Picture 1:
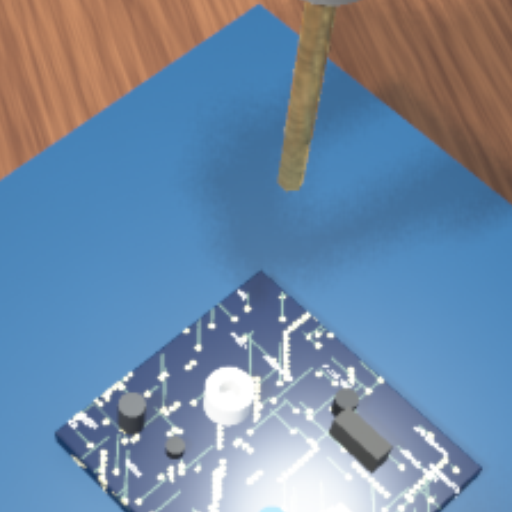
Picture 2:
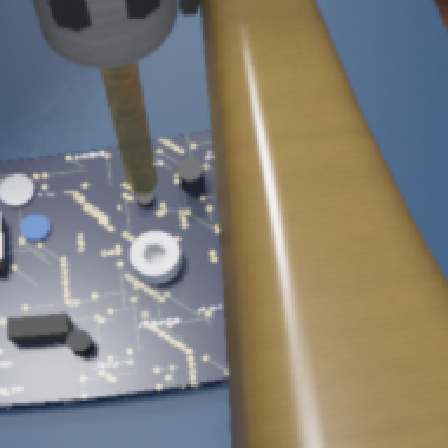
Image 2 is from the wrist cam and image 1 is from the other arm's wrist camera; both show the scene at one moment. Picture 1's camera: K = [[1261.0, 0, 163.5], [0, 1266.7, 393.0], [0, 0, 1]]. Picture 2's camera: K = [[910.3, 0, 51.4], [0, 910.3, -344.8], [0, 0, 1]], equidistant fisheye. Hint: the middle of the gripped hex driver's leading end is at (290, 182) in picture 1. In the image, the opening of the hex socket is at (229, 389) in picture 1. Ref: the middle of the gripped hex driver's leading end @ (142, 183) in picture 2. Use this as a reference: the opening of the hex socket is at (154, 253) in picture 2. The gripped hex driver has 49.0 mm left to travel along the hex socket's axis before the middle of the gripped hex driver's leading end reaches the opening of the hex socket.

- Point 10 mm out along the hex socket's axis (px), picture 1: (235, 360)
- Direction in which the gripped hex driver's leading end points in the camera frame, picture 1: [-0.02, 0.48, 0.88]
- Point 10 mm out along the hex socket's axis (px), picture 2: (149, 234)
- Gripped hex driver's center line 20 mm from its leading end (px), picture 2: (128, 110)
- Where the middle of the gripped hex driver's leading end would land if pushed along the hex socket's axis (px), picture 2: (170, 291)
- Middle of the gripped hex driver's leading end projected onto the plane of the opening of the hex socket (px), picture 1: (254, 355)
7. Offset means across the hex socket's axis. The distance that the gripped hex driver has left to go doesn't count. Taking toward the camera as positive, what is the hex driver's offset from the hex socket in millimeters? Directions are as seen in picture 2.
8.0 mm
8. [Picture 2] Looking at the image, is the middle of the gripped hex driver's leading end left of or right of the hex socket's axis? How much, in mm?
1.0 mm right
